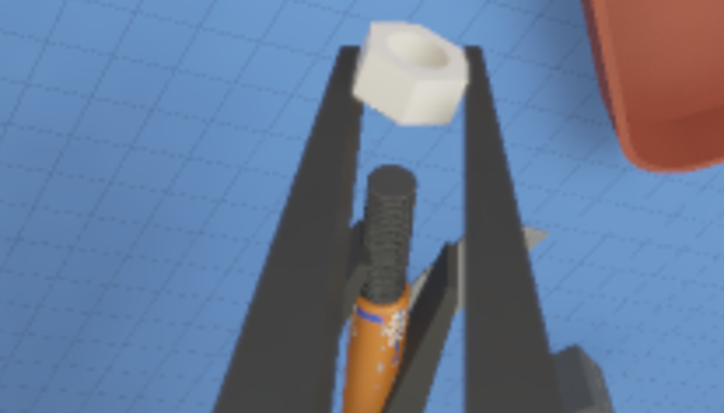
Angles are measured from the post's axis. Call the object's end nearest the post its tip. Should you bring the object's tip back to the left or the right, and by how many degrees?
The right, 14°
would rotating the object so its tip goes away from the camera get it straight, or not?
yes
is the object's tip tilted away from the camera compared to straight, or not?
no
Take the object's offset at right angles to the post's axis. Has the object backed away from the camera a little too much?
No
